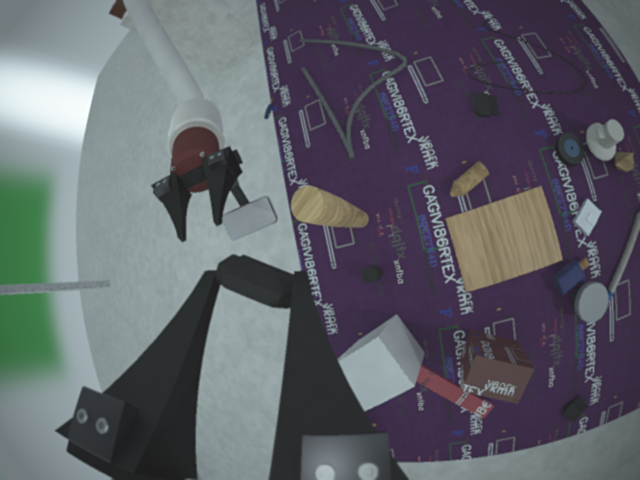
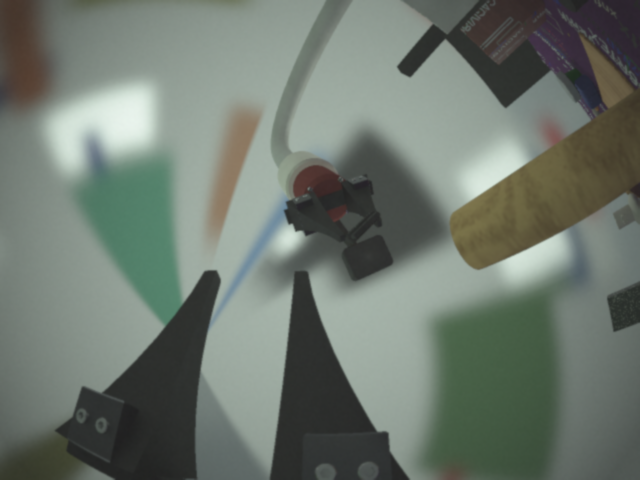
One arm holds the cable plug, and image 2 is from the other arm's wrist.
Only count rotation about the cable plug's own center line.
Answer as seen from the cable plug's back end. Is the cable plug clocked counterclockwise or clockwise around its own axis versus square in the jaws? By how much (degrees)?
22 degrees clockwise
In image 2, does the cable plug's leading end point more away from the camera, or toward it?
toward
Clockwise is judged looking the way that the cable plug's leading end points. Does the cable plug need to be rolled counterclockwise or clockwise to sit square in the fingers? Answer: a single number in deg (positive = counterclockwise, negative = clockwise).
22
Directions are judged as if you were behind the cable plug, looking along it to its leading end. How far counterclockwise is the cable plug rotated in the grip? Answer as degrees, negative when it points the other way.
-22
